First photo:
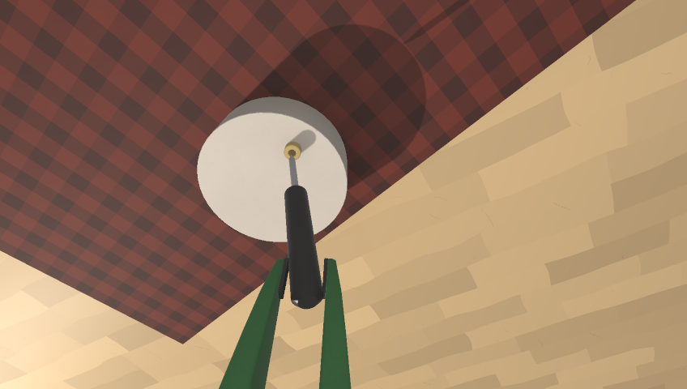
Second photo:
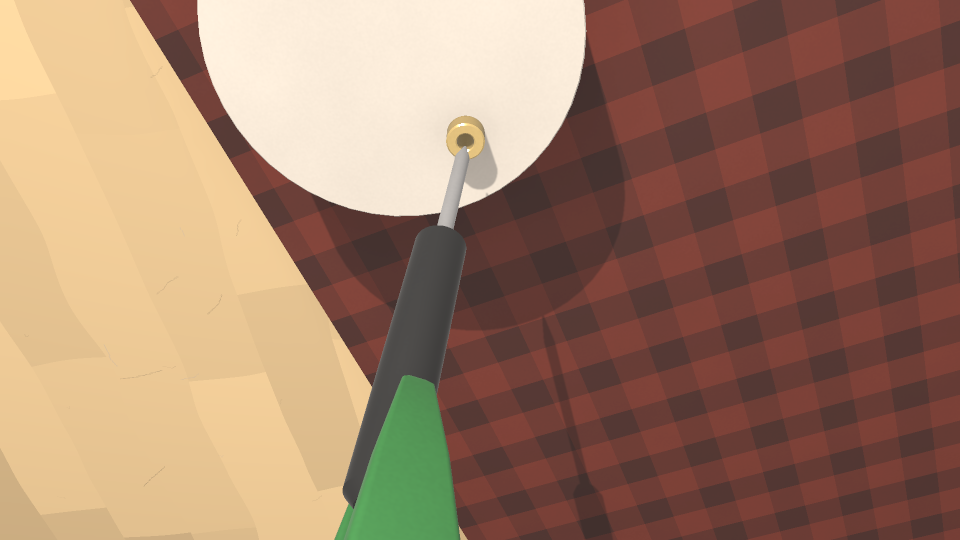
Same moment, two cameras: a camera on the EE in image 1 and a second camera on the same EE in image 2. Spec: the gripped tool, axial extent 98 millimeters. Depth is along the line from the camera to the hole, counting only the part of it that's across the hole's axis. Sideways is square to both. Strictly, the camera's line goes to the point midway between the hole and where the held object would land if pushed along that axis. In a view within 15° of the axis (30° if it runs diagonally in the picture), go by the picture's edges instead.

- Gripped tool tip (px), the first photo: (291, 155)
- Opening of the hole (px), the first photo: (292, 153)
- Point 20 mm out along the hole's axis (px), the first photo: (286, 169)
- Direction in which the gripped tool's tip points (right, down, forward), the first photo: [-0.18, -0.56, 0.81]
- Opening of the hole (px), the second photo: (465, 142)
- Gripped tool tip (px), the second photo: (465, 146)
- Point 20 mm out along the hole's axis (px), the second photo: (463, 176)
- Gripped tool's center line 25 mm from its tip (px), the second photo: (450, 206)
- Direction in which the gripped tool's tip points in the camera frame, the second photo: [0.11, -0.64, 0.76]
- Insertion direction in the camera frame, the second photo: [0.00, -0.53, 0.85]
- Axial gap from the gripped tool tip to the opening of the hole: 2.7 mm
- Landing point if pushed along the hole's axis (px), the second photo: (465, 142)
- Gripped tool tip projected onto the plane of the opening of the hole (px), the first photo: (292, 153)

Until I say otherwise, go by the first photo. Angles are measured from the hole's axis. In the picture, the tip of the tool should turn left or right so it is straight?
right

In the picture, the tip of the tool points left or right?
left
